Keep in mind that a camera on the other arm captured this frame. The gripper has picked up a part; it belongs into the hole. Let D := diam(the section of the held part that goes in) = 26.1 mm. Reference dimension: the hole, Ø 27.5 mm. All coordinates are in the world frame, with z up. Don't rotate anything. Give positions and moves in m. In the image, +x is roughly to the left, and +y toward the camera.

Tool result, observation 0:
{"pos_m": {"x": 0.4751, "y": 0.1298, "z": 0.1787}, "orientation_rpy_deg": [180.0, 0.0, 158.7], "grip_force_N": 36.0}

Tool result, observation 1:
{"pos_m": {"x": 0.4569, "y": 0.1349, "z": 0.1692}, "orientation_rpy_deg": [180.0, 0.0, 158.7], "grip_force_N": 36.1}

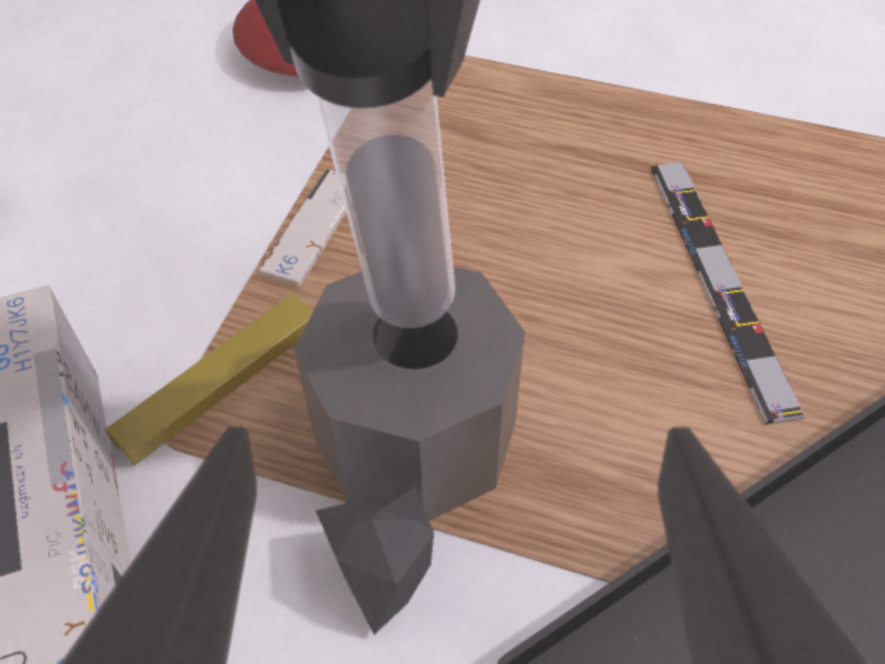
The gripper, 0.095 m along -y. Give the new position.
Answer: {"x": 0.4569, "y": 0.0399, "z": 0.1692}
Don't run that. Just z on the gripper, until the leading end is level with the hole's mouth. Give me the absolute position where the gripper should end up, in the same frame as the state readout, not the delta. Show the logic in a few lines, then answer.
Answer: Now at {"x": 0.4569, "y": 0.1349, "z": 0.1692}
Move by {"x": 0.0000, "y": 0.0000, "z": -0.0217}
x: 0.4569 + 0.0000 = 0.4569
y: 0.1349 + 0.0000 = 0.1349
z: 0.1692 - 0.0217 = 0.1475
Final answer: {"x": 0.4569, "y": 0.1349, "z": 0.1475}
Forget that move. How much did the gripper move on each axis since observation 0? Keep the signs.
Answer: {"x": -0.0182, "y": 0.0051, "z": -0.0095}
